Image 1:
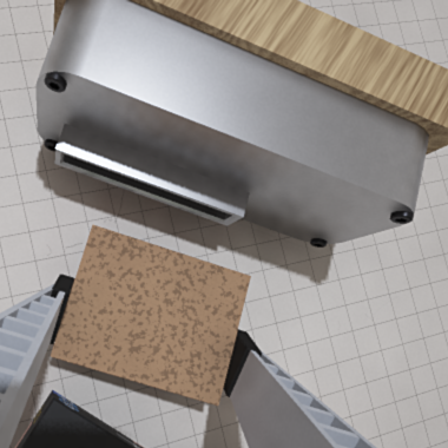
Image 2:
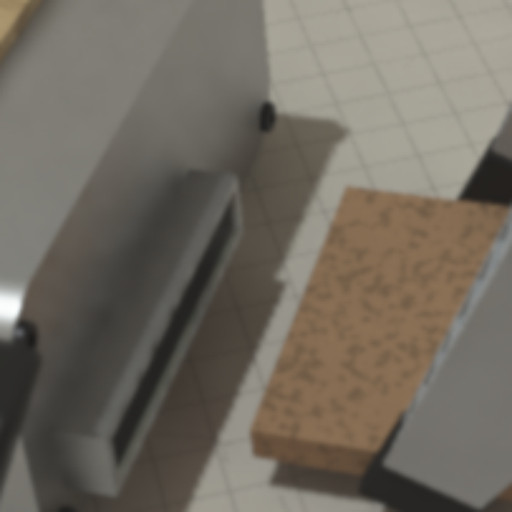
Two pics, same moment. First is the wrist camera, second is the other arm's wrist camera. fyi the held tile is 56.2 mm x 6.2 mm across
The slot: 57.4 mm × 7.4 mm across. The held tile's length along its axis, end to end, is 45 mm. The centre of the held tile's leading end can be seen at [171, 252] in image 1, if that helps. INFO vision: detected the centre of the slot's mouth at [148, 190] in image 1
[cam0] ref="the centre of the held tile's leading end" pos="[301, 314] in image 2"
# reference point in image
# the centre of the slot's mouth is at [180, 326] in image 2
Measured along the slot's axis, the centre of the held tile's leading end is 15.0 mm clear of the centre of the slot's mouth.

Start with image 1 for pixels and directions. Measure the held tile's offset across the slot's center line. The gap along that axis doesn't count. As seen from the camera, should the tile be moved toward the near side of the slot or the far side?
near

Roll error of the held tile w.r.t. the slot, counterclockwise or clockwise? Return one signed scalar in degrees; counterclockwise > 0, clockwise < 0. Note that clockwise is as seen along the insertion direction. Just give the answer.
3

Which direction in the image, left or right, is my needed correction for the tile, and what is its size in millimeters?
Left, 13 mm

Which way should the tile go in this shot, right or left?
It should go left.

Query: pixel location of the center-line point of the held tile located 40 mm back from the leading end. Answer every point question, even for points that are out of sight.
[138, 367]

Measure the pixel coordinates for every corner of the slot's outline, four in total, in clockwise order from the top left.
[63, 154], [233, 216], [224, 222], [62, 163]

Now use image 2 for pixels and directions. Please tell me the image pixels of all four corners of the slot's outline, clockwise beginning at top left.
[233, 195], [237, 229], [120, 474], [113, 439]

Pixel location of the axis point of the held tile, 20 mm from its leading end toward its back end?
[421, 332]

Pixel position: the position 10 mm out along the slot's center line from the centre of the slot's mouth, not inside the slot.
[240, 336]

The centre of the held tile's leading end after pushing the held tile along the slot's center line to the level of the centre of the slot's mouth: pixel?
[214, 301]

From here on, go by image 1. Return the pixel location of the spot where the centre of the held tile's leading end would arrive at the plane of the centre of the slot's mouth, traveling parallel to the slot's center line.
[182, 211]

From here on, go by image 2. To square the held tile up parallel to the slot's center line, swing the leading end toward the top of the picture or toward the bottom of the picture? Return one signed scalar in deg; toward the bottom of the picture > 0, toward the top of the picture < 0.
0
